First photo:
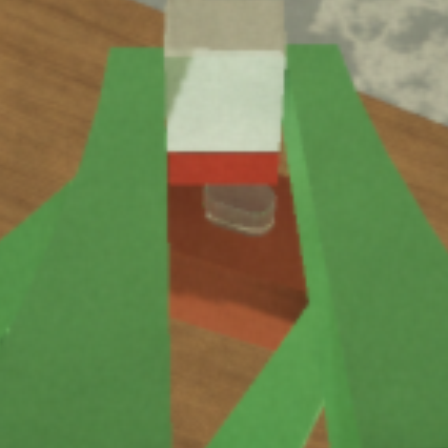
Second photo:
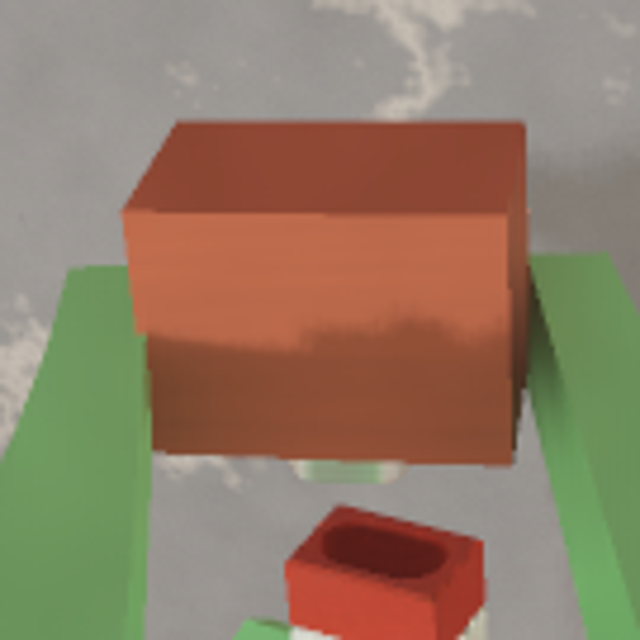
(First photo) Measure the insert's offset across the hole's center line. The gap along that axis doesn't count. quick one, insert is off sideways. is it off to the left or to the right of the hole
to the right
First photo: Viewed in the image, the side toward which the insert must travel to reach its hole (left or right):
Left
